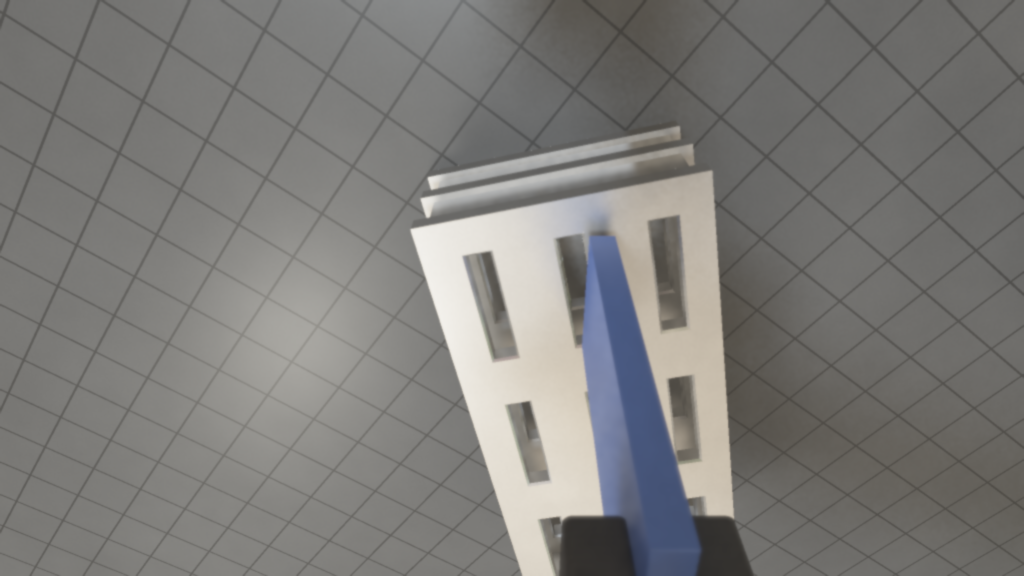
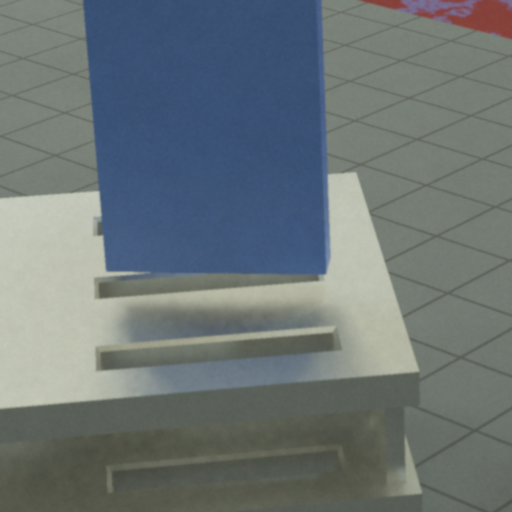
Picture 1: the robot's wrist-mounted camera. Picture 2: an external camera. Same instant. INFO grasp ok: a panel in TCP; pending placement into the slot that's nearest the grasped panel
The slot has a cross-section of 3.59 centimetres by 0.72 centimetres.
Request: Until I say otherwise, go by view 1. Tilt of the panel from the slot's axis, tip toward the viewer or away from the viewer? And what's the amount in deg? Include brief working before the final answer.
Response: Tip at (597, 294)
50 mm back along its center line: (620, 417)
If it were straight, that would be at (623, 417)
The difference has a component of 1.2 px toward the viewer
At about 3.63 px/mm, that's 1.2 / 3.63 = 0.3 mm
Its rear end leans asin(0.3 / 50) = 0° that way
=> 0°

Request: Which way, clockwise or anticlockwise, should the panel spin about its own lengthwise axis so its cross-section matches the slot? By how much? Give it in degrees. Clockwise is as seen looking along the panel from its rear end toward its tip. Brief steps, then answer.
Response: Across its tip, its midline runs from (585, 294) to (610, 294)
Matched to the slot, that would run from (585, 296) to (610, 292)
So it's rolled about 12° clockwise
=> 12° anticlockwise

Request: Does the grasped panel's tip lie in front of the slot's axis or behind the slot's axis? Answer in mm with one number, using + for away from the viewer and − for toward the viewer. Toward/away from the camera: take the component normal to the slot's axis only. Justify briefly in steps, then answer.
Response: View 1: tip at (597, 294), slot at (579, 293)
View 2: tip at (219, 265), slot at (209, 279)
Let g be the gap along the axis, d the offset away from view 1's camera, and s the offset to the right in view 1
s ≈ 4.9 mm
In view 1 it looks 0.9 mm out along the axis: 0.52 g + 0.85 d - 0.02 s = 0.9
In view 2 it looks 2.1 mm out along the axis: 0.91 g - 0.01 d - 0.42 s = 2.1
Solving: g = 4.6 mm, d = -1.6 mm
=> -1.6
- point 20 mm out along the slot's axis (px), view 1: (586, 333)
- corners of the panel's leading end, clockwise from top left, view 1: (589, 235), (615, 235), (605, 347), (581, 346)
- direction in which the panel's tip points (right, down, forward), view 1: [0.02, -0.50, 0.86]
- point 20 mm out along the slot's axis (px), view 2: (201, 166)
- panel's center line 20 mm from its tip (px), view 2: (212, 149)
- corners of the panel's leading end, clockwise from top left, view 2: (114, 255), (330, 258), (326, 275), (105, 272)
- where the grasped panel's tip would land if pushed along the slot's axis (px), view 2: (220, 290)
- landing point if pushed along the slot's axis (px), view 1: (596, 285)

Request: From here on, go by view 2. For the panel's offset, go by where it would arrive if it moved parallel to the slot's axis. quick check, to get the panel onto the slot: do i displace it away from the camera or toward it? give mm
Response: away from the camera, 4.8 mm

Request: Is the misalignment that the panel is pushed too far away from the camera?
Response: No
